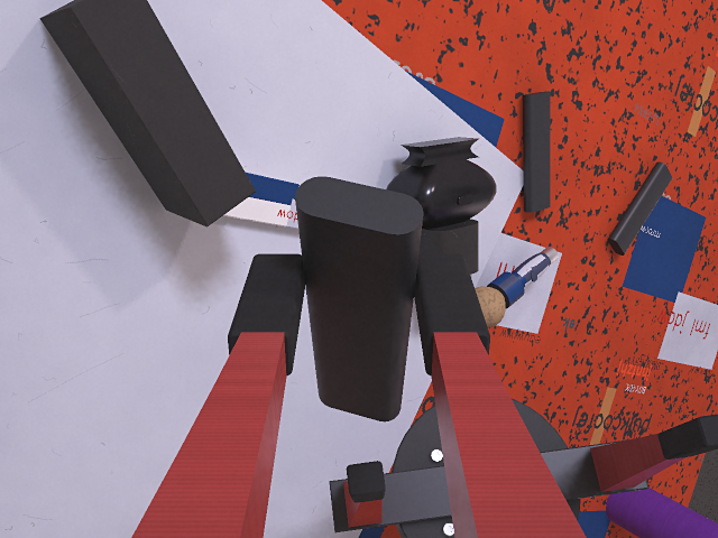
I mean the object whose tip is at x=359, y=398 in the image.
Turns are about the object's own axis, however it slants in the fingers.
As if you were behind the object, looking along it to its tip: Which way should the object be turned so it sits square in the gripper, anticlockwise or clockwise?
Anticlockwise
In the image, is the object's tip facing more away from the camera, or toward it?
Away
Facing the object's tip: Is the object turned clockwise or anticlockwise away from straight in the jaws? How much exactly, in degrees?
Anticlockwise, 17°
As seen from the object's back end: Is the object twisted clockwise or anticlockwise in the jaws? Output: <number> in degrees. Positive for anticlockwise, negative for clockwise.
-17
